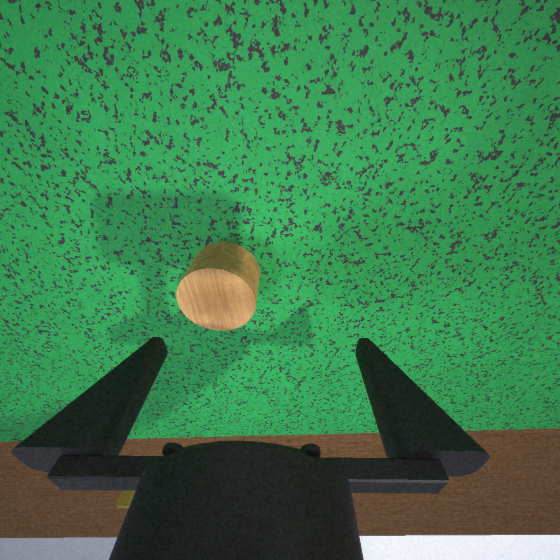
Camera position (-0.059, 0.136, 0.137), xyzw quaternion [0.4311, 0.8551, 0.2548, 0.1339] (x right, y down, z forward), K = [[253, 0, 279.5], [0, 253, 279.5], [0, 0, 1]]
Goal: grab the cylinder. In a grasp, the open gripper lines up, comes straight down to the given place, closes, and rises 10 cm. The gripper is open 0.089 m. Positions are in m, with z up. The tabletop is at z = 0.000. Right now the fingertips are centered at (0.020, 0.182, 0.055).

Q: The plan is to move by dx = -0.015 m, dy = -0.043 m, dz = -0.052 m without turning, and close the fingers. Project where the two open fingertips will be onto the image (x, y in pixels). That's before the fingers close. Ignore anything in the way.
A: (139, 226) and (299, 226)

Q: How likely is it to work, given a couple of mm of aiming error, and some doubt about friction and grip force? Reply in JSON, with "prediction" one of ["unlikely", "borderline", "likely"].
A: {"prediction": "unlikely"}
